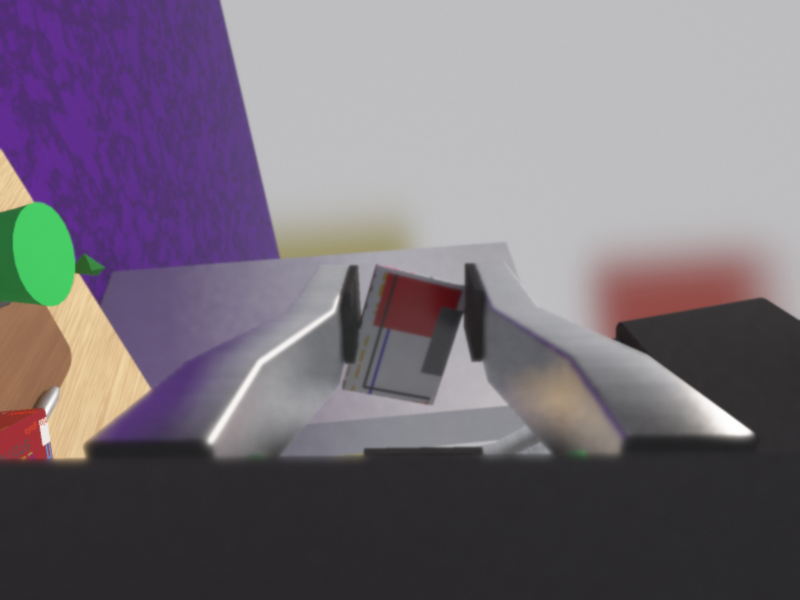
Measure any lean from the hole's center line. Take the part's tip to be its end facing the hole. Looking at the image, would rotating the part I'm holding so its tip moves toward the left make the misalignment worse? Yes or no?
Yes
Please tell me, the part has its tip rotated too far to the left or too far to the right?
Too far to the left.
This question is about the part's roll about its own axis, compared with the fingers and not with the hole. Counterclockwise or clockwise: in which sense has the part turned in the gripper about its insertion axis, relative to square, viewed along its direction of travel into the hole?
Counterclockwise
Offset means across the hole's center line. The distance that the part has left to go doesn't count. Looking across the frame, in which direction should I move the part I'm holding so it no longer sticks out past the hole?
To the right.
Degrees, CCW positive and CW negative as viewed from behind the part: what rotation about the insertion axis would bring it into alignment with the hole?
-12°
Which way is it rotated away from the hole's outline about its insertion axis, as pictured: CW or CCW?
CCW
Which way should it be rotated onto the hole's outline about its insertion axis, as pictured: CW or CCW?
CW
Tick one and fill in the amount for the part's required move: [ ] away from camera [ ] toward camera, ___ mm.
Toward camera, 5.5 mm
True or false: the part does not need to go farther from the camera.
True
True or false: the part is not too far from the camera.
False
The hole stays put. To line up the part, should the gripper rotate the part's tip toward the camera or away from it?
Rotate the tip 10° away from the camera.
